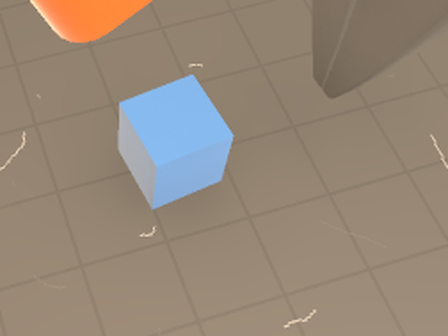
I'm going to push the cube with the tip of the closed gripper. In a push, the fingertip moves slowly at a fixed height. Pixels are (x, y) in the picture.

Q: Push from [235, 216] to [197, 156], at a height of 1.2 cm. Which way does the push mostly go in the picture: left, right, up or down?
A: up

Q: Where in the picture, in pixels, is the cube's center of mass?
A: [172, 143]

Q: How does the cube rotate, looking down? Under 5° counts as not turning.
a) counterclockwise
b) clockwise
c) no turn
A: a
